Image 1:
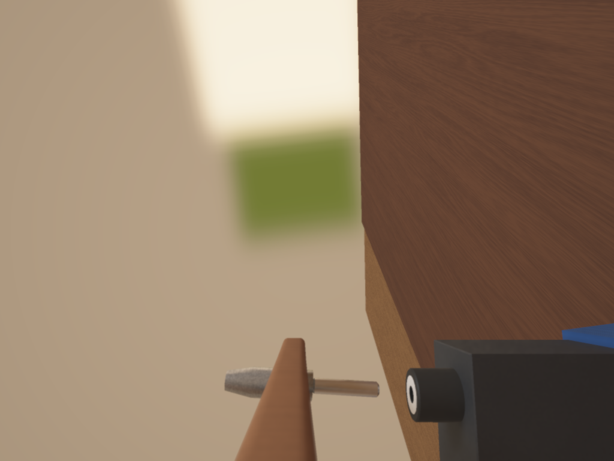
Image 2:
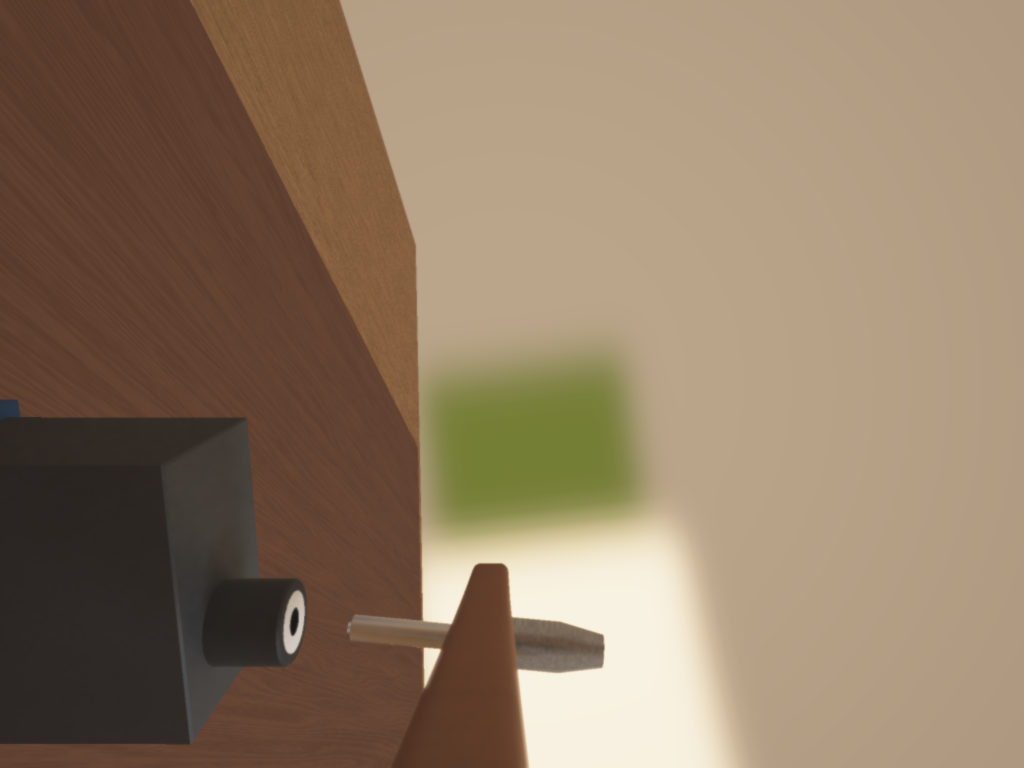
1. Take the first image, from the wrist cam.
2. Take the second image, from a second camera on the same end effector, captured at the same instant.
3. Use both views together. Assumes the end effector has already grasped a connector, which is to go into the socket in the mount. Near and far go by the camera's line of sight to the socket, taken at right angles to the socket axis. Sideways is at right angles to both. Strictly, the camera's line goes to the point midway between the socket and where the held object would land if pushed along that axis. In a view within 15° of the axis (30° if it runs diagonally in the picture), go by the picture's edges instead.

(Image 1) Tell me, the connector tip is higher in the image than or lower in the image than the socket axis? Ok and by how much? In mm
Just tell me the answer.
Higher, 1 mm
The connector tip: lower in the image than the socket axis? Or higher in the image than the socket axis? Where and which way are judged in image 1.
Higher
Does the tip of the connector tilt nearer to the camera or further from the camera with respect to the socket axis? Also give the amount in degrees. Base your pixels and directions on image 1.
Further, 4°
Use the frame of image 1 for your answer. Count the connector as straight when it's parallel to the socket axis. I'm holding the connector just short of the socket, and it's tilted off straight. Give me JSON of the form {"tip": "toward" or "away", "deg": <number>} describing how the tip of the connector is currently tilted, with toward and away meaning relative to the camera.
{"tip": "away", "deg": 4}
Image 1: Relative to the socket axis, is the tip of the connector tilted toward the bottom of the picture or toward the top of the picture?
Down
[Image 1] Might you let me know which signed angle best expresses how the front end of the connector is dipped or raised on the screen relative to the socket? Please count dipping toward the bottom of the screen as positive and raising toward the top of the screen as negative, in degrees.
+3°
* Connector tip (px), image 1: (378, 389)
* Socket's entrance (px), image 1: (411, 394)
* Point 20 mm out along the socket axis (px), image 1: (337, 394)
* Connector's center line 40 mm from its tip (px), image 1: (229, 380)
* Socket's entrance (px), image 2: (294, 621)
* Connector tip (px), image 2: (349, 627)
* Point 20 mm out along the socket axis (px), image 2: (418, 621)
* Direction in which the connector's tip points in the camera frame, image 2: [-1.00, -0.08, 0.04]
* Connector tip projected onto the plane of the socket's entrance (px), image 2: (295, 627)
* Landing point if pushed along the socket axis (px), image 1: (411, 389)
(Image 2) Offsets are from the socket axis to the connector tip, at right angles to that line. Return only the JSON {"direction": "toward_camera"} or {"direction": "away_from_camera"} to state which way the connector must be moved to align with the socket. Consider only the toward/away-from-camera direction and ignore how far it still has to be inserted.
{"direction": "toward_camera"}
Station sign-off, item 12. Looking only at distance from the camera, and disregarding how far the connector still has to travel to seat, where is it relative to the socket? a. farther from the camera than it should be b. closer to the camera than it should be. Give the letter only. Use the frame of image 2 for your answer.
a
